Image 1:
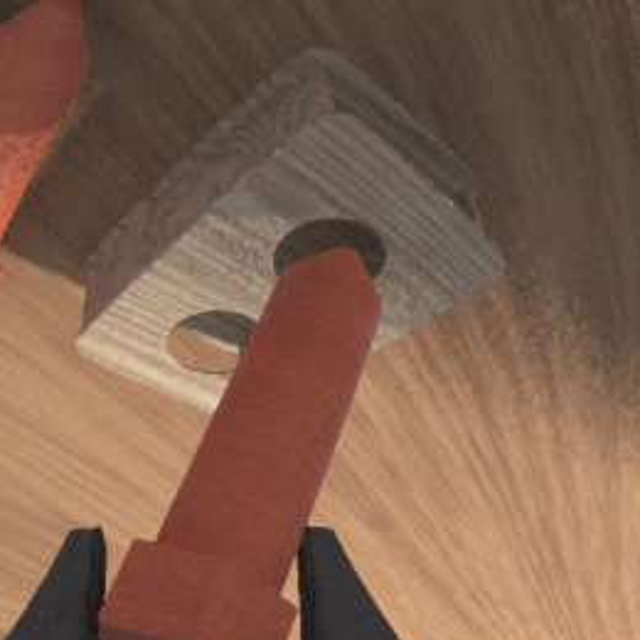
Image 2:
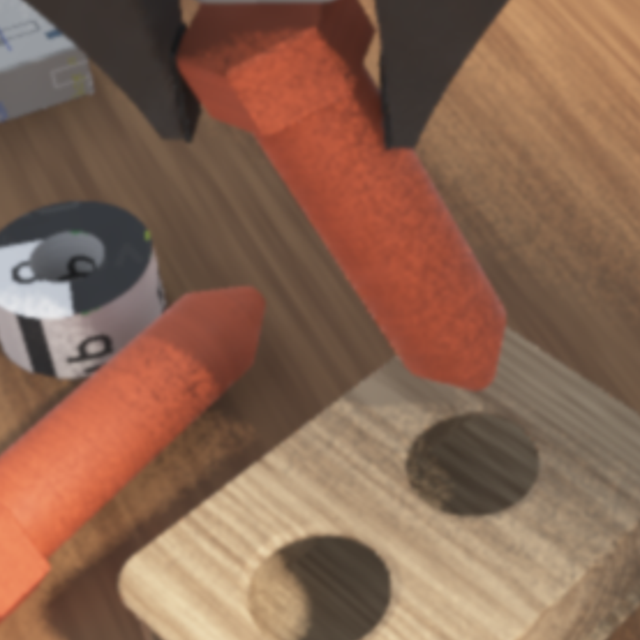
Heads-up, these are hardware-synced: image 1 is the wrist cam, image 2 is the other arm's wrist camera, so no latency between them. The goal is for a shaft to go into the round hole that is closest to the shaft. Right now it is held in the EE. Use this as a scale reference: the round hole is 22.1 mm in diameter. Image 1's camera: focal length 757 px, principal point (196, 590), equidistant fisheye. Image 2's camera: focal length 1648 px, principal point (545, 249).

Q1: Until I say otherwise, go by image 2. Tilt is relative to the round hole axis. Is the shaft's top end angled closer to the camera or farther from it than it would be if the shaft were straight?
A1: It's angled farther from the camera.
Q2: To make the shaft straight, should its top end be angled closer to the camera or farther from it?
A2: It should be angled closer to the camera.
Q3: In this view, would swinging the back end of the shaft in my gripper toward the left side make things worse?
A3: Yes
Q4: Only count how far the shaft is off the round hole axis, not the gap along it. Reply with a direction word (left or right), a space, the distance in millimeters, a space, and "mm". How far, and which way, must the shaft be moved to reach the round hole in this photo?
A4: left 1.5 mm
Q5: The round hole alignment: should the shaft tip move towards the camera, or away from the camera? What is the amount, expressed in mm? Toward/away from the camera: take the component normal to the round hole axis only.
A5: Towards, 9.6 mm
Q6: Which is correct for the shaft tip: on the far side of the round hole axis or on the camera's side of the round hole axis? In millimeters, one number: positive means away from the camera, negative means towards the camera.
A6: 9.6
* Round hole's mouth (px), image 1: (330, 262)
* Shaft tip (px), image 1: (346, 259)
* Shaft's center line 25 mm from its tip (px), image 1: (304, 359)
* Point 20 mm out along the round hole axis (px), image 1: (341, 340)
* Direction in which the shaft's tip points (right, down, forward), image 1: [0.37, -0.87, 0.33]
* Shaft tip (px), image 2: (479, 377)
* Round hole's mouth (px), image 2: (472, 459)
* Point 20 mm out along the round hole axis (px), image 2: (470, 377)
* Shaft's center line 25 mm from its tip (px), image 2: (417, 275)
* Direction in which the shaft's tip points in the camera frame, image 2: [0.36, 0.68, 0.64]
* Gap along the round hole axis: 9.2 mm
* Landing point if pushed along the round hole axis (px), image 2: (480, 414)
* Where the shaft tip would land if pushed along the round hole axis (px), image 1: (340, 225)
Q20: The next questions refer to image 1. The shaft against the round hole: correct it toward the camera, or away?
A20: away
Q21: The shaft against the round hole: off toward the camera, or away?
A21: toward the camera
